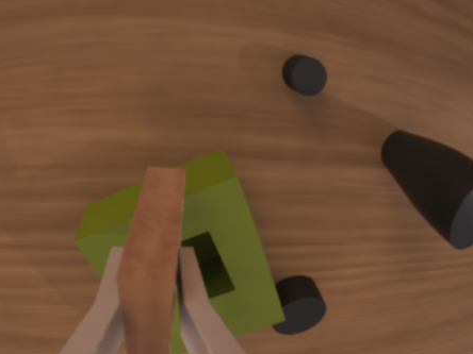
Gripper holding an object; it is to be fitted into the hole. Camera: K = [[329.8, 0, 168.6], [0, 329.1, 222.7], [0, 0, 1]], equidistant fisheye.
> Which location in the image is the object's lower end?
(165, 212)
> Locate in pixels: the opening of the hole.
(208, 268)
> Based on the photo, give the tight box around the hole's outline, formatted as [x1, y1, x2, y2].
[175, 230, 235, 299]
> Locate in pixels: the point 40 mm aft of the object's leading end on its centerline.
(150, 301)
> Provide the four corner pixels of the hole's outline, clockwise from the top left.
(175, 243), (208, 230), (235, 289), (207, 299)
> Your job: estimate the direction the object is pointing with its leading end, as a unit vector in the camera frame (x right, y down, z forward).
[0.09, -0.61, 0.78]
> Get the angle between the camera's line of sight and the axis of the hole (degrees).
43°
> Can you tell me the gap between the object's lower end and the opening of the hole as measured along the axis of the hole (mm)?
10.5 mm
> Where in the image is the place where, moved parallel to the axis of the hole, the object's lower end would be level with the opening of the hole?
(165, 197)
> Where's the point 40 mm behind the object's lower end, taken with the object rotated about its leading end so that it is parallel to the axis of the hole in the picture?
(168, 295)
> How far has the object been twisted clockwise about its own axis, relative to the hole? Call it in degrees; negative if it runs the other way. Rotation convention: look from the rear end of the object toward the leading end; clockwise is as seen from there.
26
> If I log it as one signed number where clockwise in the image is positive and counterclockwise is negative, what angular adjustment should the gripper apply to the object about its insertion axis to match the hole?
-26°
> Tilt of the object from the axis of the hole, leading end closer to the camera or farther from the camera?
closer
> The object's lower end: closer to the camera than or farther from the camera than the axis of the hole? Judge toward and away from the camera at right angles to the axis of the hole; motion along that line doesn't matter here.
closer
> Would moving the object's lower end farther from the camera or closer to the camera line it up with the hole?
farther
